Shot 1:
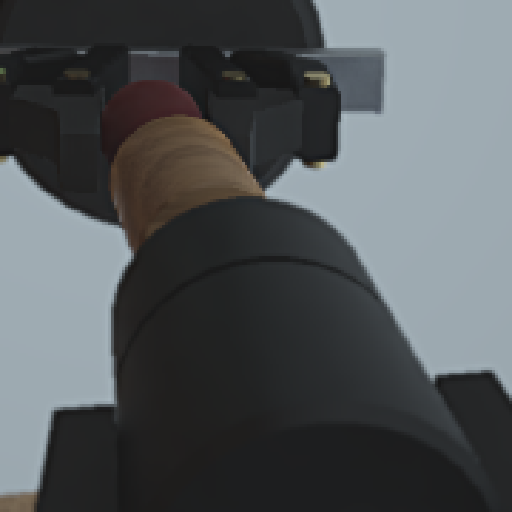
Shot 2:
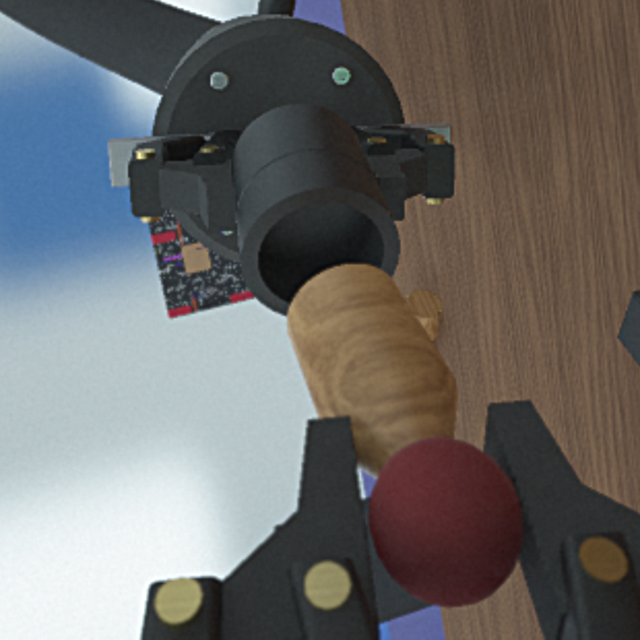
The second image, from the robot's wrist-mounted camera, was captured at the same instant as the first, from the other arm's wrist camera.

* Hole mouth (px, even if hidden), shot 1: (242, 320)
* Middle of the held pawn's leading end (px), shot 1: (212, 252)
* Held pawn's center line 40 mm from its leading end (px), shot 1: (152, 134)
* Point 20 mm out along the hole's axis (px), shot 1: (218, 241)
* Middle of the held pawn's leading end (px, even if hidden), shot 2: (343, 313)
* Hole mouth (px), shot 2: (321, 257)
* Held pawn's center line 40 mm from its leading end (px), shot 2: (441, 512)
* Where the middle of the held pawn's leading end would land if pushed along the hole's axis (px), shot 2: (328, 256)
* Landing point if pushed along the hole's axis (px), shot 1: (231, 319)
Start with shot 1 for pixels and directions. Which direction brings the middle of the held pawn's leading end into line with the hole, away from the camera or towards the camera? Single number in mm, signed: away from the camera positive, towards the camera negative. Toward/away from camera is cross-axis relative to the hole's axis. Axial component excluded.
0.5
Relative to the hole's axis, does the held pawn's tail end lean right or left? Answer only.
Left
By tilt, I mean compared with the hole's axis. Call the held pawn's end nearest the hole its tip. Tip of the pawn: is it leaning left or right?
Right.
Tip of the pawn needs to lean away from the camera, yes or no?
No
